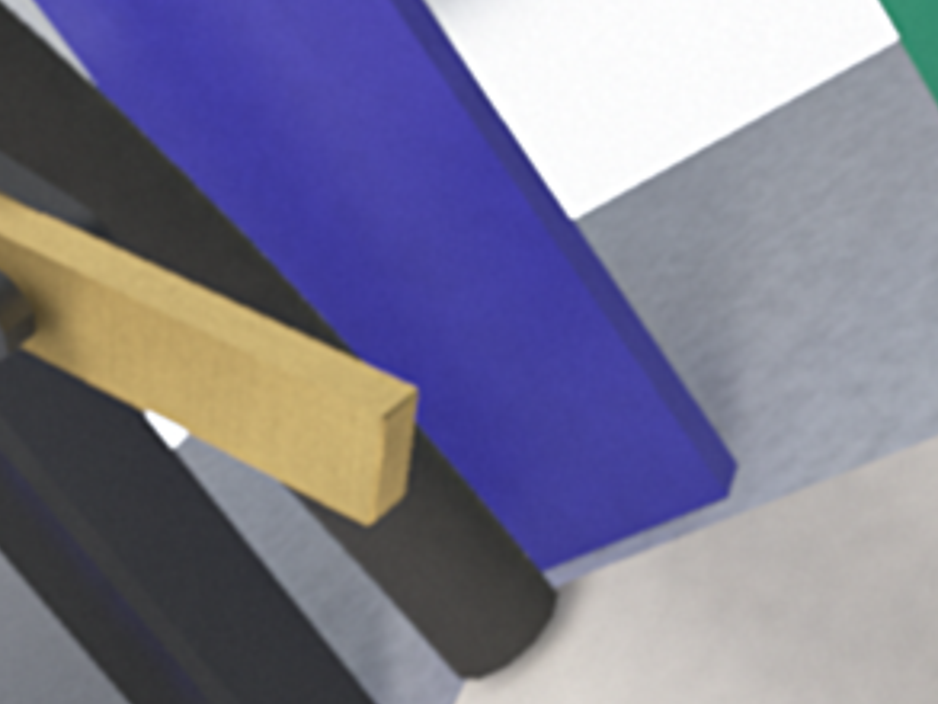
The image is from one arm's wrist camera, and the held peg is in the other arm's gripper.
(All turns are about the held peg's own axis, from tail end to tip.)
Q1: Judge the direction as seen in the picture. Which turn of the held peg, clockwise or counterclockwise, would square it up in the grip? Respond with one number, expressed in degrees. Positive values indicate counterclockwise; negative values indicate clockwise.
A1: 14
